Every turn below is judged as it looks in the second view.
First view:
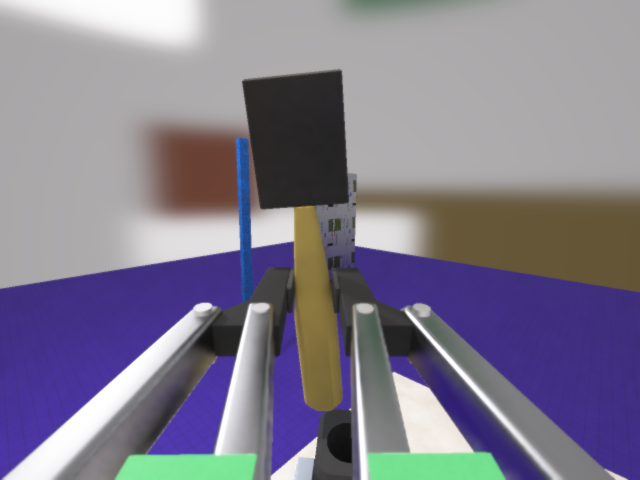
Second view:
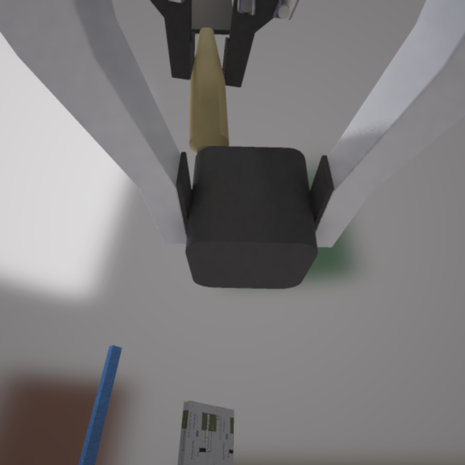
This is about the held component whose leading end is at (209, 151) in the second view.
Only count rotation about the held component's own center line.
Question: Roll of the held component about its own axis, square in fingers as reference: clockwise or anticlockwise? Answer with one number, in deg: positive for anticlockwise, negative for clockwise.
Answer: 4
